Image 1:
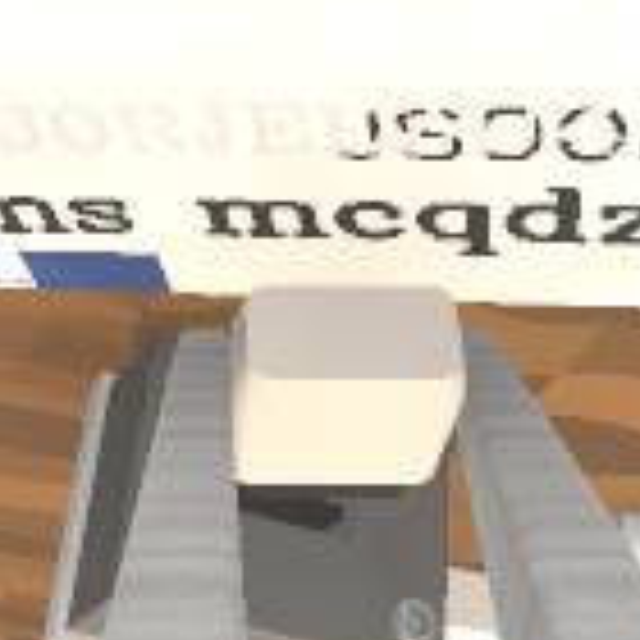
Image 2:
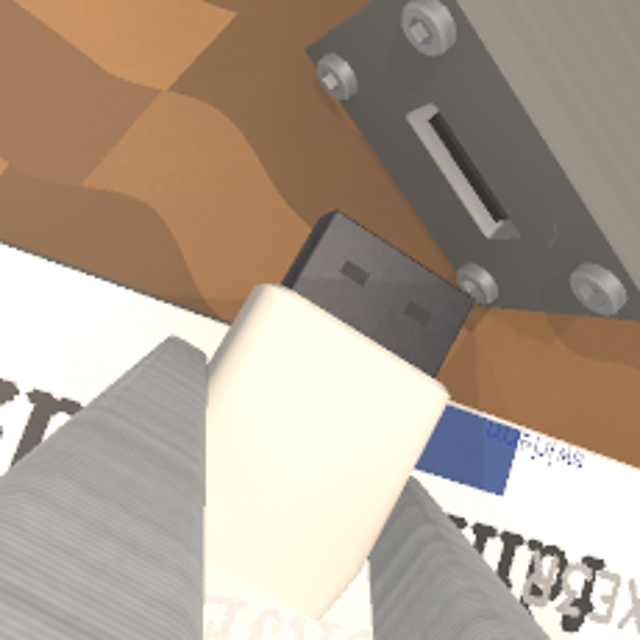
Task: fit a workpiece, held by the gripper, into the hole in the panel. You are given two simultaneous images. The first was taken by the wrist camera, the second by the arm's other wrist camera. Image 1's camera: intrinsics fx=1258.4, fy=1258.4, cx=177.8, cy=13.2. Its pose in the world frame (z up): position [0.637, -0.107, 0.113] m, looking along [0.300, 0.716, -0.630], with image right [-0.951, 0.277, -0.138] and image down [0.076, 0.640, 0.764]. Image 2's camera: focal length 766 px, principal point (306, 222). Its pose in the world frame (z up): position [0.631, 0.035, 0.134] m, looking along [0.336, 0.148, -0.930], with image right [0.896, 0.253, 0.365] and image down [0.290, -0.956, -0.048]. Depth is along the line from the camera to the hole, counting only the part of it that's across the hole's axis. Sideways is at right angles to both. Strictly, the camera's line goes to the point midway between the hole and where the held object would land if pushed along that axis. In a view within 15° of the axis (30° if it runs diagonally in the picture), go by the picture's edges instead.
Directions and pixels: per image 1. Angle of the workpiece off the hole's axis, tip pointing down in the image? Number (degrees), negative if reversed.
4
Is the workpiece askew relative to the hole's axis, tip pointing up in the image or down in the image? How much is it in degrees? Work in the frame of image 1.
down, 4°
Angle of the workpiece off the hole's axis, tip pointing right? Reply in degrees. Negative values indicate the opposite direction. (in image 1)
20
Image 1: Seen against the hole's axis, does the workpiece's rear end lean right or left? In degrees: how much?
left, 20°
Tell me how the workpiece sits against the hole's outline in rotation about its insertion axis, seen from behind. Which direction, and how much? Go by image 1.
Counterclockwise, 8 degrees
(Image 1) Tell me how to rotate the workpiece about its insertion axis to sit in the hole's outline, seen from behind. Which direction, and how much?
Clockwise, 8 degrees
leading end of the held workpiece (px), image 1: (320, 470)
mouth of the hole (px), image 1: (291, 496)
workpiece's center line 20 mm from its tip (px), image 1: (336, 404)
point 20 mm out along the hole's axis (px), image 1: (358, 452)
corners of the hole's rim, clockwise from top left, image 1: (226, 451), (359, 488), (357, 542), (219, 505)
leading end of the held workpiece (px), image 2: (397, 256)
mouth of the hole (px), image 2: (462, 174)
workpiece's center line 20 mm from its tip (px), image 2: (312, 409)
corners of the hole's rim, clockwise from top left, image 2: (403, 113), (433, 102), (522, 237), (487, 239)
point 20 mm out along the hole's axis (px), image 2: (346, 275)
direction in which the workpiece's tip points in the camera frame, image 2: [0.50, -0.84, 0.22]
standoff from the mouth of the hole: 13.8 mm
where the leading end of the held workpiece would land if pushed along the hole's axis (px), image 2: (475, 187)
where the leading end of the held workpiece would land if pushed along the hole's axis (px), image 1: (276, 500)
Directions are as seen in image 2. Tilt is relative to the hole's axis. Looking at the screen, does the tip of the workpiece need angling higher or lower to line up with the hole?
Lower
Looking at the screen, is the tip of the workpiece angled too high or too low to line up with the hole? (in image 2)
Too high
